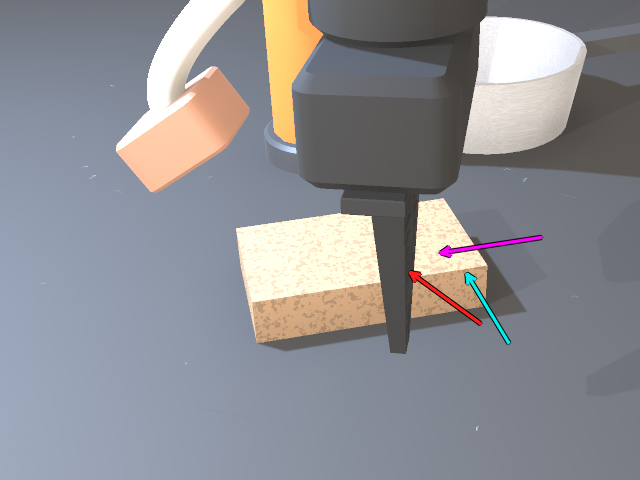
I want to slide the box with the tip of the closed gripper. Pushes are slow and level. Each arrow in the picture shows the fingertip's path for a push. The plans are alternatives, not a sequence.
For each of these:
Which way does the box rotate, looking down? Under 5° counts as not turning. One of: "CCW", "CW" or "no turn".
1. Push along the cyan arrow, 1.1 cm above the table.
CCW
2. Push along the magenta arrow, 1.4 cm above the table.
no turn
